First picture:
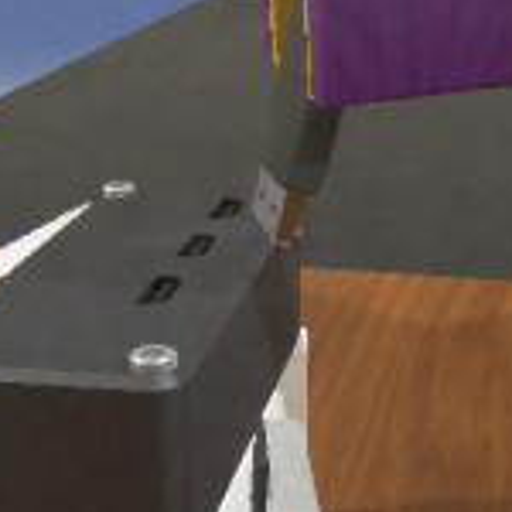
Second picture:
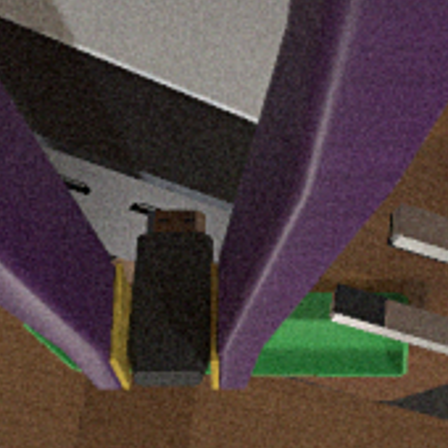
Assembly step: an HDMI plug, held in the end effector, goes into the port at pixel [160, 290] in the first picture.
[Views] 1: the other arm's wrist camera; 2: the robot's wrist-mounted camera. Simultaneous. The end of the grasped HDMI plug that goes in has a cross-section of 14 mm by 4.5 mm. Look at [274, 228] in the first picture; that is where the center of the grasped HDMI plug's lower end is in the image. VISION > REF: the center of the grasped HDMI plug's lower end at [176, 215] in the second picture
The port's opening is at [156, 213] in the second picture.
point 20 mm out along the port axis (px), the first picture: [154, 174]
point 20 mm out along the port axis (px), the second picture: [146, 279]
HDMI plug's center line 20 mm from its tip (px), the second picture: [173, 278]
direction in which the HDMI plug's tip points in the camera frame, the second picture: [0.00, -0.81, 0.59]
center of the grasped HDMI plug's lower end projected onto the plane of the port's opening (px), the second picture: [182, 176]
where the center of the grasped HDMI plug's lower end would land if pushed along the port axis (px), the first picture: [275, 293]
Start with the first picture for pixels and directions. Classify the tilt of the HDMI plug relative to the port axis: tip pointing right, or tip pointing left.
left
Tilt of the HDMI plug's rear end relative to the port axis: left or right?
right
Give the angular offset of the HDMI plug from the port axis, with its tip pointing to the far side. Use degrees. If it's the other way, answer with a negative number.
2
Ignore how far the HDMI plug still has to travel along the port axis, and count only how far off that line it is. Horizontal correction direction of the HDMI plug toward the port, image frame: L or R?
L
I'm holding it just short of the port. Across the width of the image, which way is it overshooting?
To the right.
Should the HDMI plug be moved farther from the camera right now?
Yes
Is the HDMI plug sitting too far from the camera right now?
No
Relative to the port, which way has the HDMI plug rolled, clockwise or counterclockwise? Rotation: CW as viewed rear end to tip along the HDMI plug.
counterclockwise
